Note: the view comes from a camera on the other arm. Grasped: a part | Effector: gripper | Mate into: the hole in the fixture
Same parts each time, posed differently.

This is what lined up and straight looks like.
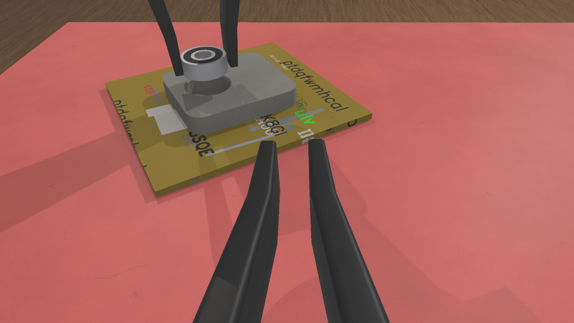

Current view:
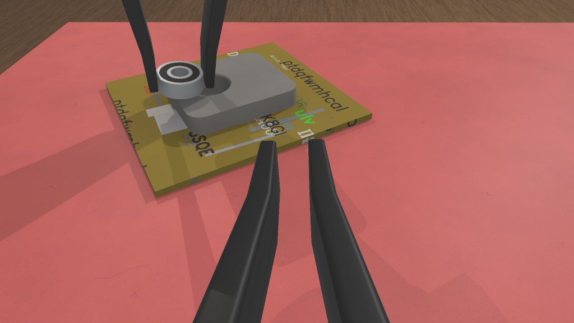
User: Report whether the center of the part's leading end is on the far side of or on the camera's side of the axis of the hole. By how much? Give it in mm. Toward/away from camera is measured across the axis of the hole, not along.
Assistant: Camera's side, 3 mm
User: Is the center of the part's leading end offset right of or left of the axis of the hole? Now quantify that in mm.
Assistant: Left, 19 mm

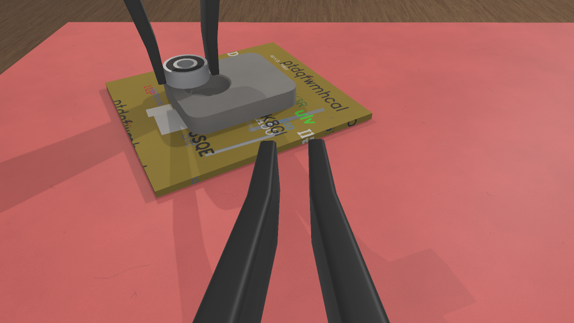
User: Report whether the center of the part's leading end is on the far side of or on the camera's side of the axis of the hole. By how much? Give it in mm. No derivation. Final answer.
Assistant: Far side, 9 mm
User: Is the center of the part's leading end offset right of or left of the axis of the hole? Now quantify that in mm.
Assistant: Left, 13 mm

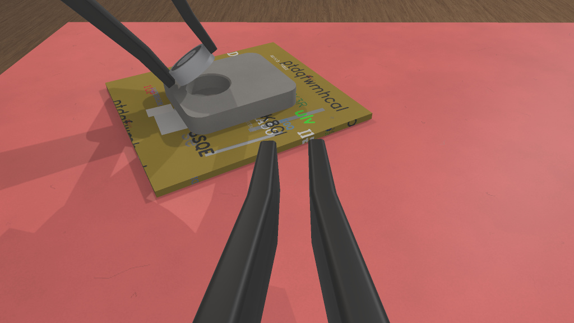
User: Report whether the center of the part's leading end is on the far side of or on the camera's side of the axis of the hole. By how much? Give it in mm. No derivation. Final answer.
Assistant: Far side, 2 mm
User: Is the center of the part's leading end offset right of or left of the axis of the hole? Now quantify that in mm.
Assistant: Left, 6 mm

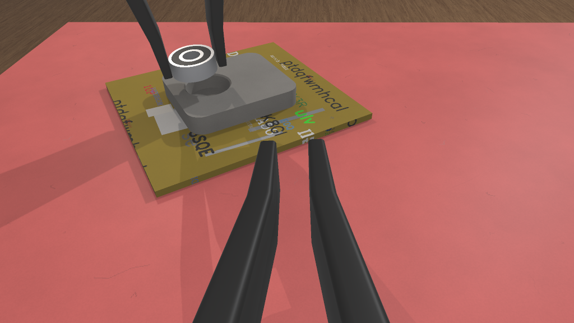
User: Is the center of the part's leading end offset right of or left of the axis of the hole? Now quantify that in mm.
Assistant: Left, 7 mm

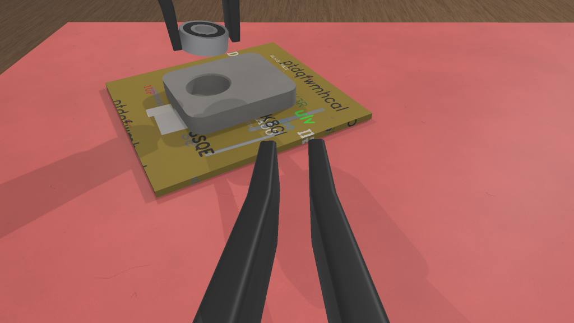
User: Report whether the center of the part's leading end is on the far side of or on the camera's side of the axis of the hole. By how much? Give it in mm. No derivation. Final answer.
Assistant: Camera's side, 5 mm
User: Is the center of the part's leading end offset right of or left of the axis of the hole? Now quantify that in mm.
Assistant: Right, 1 mm

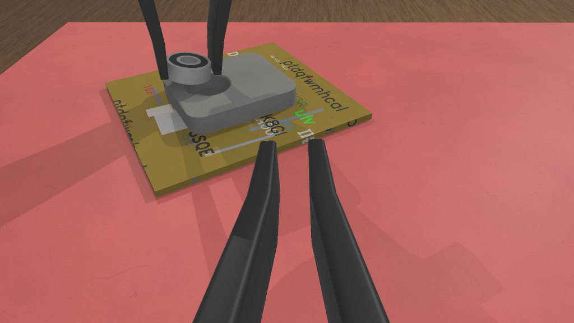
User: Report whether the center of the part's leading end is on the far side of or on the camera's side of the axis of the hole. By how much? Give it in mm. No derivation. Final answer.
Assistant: Far side, 10 mm
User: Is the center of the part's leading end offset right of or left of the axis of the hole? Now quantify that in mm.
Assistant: Left, 13 mm

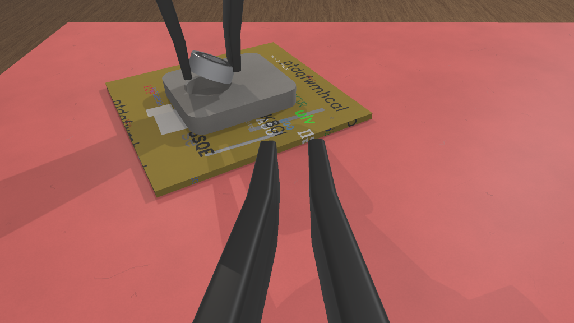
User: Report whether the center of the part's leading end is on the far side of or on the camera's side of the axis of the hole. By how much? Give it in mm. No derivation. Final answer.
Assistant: Camera's side, 4 mm
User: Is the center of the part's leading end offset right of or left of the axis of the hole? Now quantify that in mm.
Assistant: Right, 2 mm
